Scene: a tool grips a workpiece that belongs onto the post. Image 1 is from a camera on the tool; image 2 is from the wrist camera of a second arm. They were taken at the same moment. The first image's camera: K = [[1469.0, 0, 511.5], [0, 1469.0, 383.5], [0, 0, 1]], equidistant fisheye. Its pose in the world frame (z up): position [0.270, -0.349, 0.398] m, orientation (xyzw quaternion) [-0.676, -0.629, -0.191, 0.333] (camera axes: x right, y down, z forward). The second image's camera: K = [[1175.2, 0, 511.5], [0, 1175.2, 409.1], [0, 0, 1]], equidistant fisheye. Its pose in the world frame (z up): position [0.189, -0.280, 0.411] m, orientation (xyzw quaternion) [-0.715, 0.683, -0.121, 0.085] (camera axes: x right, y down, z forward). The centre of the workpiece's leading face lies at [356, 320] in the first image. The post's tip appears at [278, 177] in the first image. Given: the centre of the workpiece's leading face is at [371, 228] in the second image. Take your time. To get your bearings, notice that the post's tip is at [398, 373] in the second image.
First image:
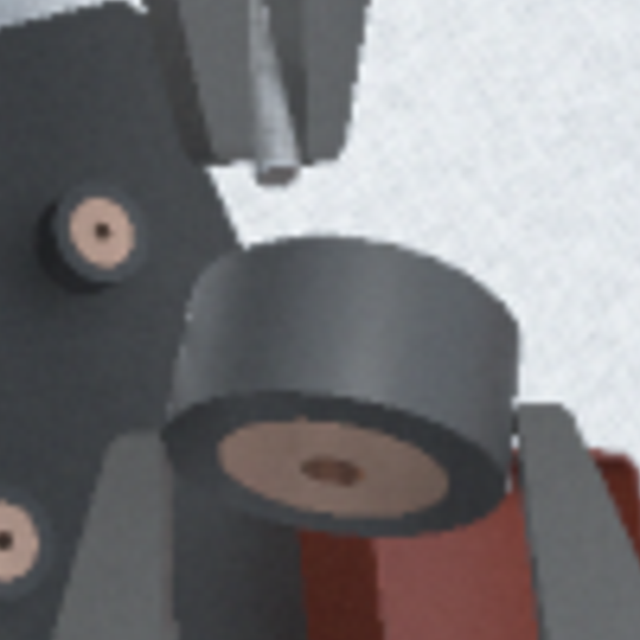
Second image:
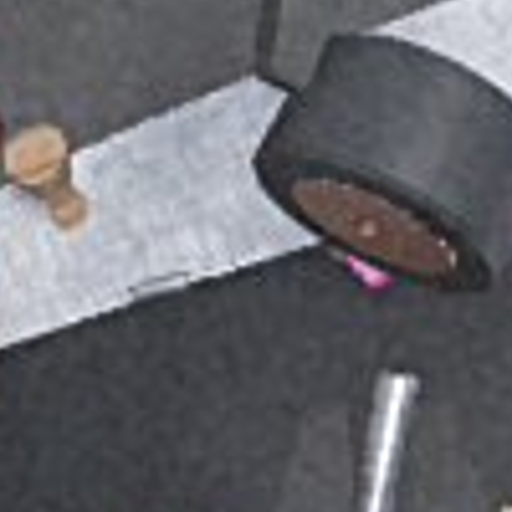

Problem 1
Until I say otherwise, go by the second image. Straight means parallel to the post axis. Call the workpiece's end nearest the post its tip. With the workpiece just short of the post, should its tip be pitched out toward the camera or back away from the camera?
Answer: Back away from the camera

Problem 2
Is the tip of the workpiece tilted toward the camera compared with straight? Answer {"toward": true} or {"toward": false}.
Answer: {"toward": true}

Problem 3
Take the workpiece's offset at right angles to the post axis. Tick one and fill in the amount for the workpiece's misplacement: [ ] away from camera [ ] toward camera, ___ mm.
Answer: Away from camera, 1.4 mm

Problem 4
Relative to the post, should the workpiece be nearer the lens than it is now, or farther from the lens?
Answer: Nearer

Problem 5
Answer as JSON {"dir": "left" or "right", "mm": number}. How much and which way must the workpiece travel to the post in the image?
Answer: {"dir": "right", "mm": 5.8}

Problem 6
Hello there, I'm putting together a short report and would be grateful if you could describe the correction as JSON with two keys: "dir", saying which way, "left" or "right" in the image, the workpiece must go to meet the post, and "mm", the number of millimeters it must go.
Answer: {"dir": "right", "mm": 5.8}

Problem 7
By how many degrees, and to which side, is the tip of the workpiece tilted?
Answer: 14° to the left

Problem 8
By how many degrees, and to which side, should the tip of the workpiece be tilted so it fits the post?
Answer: 14° to the right
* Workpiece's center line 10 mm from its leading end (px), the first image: [340, 422]
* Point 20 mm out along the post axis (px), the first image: [317, 357]
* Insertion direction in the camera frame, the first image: [-0.25, -0.83, 0.50]
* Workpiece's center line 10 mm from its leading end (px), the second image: [412, 150]
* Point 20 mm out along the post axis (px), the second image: [437, 186]
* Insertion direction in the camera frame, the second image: [-0.20, 0.98, 0.06]
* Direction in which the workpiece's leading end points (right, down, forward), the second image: [-0.41, 0.89, -0.21]
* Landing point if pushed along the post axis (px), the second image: [344, 362]
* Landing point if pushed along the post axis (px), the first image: [327, 197]

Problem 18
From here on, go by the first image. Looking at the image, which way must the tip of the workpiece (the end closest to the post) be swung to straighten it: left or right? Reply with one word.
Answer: left
